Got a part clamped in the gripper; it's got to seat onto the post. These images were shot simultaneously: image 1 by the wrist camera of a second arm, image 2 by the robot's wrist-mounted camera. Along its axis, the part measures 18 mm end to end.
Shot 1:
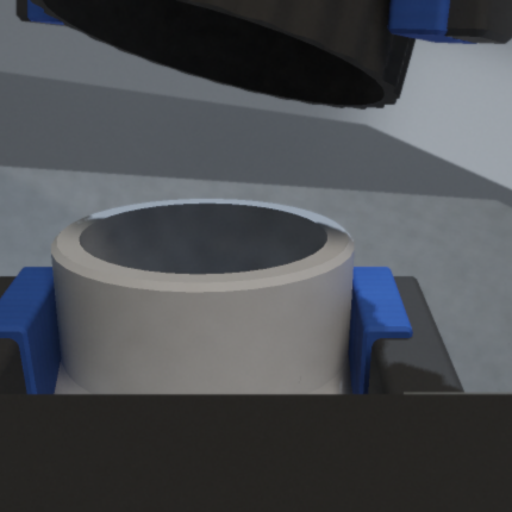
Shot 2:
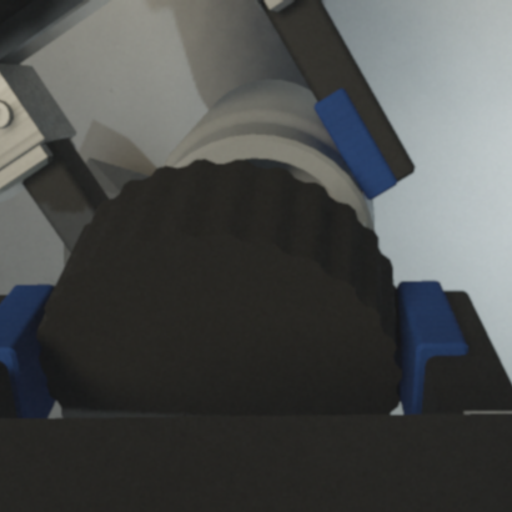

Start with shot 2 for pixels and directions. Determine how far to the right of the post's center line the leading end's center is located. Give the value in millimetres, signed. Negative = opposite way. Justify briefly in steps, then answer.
Leading end at (234, 302), post at (257, 256)
Gap along the axis ≈ 26.2 mm
Pushed straight on, it lands at (243, 256)
Its miss has a component of 13.7 px to the left
Scale that way ≈ 5.26 px/mm
Offset = 13.7 / 5.26 = 2.6 mm
Final answer: -2.6

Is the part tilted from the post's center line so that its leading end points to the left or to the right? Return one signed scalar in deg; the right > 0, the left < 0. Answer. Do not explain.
1

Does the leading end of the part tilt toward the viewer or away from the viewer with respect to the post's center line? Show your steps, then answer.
Leading end at (234, 302)
10 mm back along its center line: (226, 345)
If it were straight, that would be at (230, 325)
The difference has a component of 21.6 px away from the viewer
At about 6.22 px/mm, that's 21.6 / 6.22 = 3.5 mm
Its tail end leans asin(3.5 / 10) = 20° that way, so its leading end points toward the viewer
Final answer: Toward

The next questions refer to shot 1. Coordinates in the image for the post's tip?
(204, 233)

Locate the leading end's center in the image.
(216, 54)

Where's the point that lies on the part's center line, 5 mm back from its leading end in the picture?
(225, 18)

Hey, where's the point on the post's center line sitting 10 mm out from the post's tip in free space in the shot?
(203, 168)

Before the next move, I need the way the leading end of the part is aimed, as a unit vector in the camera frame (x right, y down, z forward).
[-0.25, 0.96, 0.11]

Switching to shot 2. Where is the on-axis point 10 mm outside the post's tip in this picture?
(255, 272)

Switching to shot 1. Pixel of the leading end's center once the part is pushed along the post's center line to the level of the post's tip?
(218, 236)
